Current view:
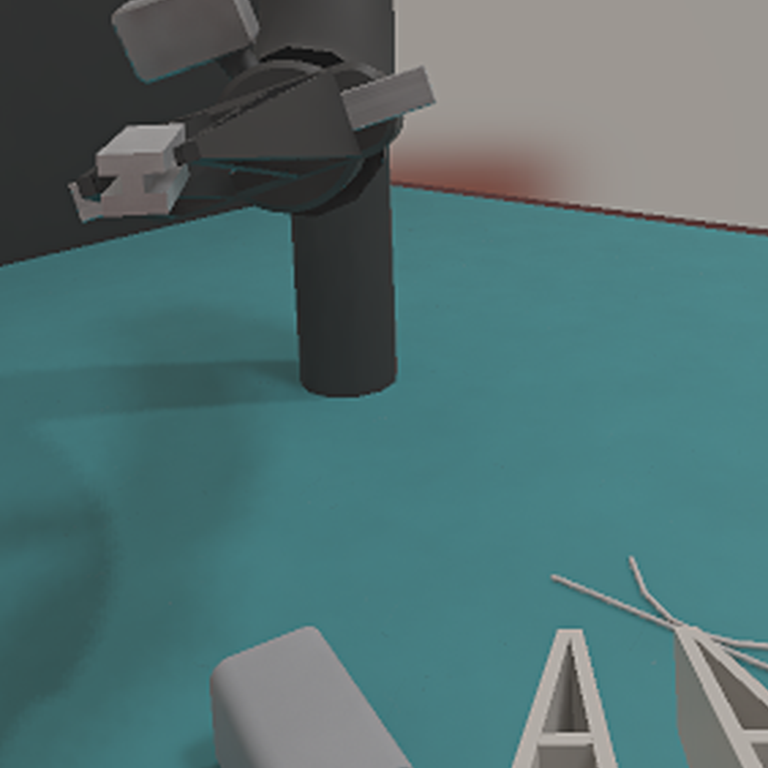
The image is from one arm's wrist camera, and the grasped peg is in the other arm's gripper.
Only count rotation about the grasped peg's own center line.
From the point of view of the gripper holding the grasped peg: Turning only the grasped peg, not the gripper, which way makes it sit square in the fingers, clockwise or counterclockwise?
clockwise
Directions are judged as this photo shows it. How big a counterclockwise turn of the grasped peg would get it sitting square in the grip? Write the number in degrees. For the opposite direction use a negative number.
17.4
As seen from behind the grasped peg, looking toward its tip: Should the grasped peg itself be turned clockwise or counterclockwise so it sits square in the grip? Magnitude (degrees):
17.4° clockwise
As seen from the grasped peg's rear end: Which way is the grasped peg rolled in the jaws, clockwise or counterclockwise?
counterclockwise
